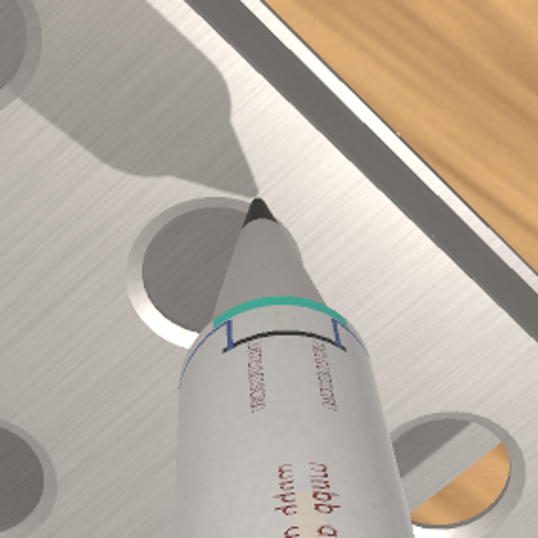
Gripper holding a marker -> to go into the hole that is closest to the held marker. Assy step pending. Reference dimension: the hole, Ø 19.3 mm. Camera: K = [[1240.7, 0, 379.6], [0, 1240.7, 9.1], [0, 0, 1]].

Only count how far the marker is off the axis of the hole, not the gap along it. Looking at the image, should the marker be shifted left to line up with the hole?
Yes

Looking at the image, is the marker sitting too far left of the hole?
No

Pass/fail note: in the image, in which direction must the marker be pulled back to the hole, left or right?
Left

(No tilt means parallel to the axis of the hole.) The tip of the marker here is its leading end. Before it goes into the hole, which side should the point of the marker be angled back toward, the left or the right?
It should be angled back toward the right.

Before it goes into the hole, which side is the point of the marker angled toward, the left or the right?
It's angled toward the left.

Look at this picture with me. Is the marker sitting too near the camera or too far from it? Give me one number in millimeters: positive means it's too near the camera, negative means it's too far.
+12.1 mm

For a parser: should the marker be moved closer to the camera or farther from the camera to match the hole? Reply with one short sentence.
It should be moved farther from the camera.

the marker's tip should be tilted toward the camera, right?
yes

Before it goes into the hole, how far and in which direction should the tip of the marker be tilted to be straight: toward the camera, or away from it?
4.8° toward the camera

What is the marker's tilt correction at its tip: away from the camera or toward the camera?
The tip needs 4.8° toward the camera.
